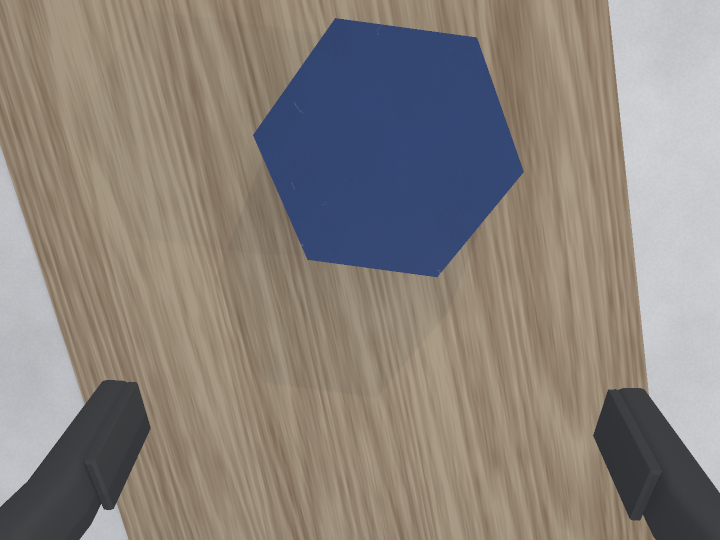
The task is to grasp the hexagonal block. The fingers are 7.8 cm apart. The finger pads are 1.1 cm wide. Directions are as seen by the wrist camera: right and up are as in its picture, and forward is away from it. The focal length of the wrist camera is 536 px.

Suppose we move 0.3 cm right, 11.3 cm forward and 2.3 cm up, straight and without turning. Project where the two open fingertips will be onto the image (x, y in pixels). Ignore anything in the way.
(270, 270) and (473, 272)

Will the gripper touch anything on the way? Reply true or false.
true
